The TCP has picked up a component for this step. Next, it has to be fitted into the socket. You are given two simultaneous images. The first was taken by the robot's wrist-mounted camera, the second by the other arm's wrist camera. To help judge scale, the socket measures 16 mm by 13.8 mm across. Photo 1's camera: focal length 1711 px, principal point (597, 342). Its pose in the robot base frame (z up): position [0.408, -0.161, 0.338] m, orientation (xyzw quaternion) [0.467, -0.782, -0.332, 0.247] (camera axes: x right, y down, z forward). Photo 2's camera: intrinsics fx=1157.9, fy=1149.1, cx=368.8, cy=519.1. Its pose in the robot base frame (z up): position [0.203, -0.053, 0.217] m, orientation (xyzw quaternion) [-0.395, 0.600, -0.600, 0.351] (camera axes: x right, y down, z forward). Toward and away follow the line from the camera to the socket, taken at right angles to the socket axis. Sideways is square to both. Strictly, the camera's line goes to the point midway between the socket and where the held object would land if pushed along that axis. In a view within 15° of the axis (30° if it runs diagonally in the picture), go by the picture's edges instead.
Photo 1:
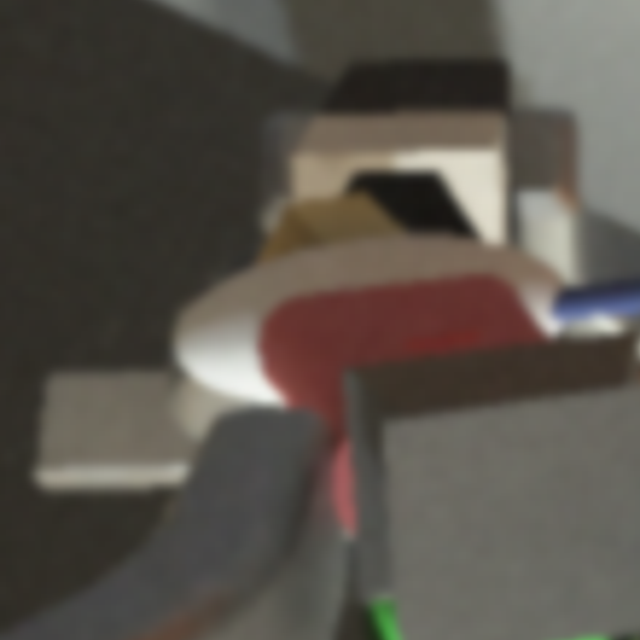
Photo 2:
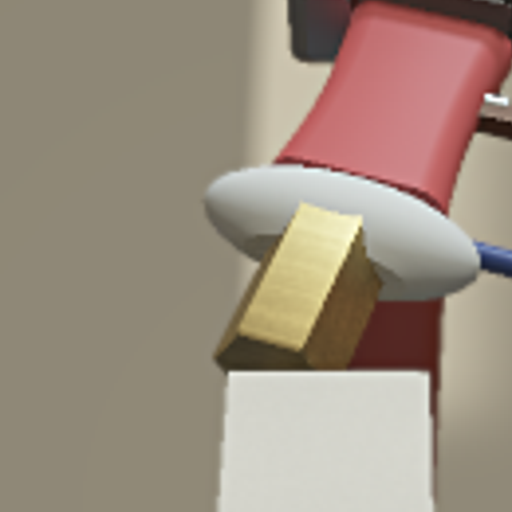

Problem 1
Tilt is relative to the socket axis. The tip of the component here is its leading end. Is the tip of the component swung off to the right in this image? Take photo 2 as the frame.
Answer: No.

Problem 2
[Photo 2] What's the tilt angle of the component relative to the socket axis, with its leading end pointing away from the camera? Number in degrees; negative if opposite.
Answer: -1.0

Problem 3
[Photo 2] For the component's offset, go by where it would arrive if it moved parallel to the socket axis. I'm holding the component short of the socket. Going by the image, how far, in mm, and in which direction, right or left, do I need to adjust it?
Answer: 6.2 mm, right
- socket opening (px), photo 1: (400, 240)
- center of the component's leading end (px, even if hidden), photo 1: (328, 259)
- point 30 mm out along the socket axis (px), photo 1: (367, 349)
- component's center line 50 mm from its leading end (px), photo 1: (480, 438)
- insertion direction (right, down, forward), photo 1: [-0.02, -0.34, 0.94]
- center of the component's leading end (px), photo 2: (272, 376)
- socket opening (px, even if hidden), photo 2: (331, 418)
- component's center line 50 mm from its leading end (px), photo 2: (419, 68)
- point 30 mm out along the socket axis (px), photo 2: (336, 194)
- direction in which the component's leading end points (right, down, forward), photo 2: [-0.32, 0.82, -0.47]
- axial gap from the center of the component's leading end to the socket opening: 5.0 mm
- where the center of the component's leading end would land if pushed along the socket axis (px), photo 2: (270, 417)
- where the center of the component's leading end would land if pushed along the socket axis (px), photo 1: (334, 243)

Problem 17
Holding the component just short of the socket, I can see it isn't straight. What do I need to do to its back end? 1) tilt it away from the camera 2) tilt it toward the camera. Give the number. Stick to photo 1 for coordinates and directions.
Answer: 1
